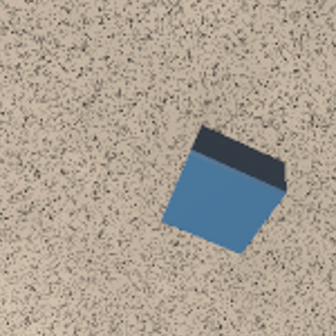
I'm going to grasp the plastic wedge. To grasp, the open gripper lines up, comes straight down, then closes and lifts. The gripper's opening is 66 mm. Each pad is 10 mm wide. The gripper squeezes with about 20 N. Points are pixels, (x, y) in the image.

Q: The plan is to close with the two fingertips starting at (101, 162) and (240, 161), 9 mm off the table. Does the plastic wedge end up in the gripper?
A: No
